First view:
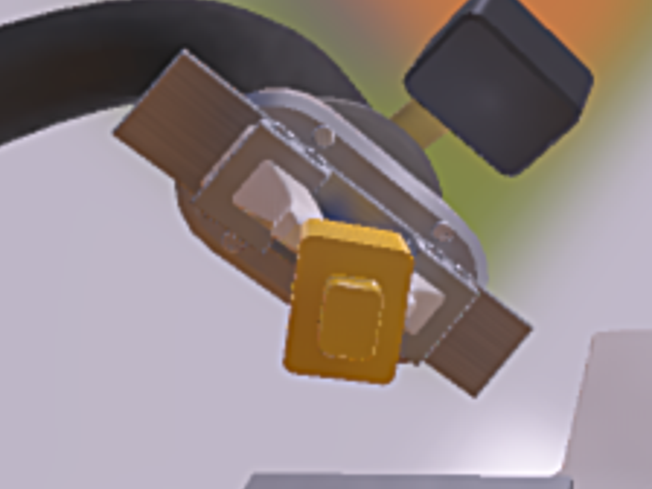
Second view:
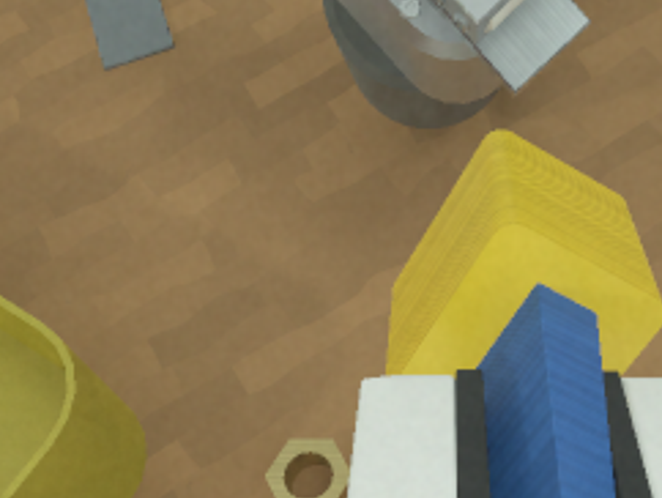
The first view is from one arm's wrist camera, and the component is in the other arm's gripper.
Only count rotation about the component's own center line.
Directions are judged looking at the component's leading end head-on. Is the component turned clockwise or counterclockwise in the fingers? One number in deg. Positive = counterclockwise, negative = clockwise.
+30

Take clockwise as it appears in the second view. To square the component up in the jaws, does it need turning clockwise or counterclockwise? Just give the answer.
Counterclockwise
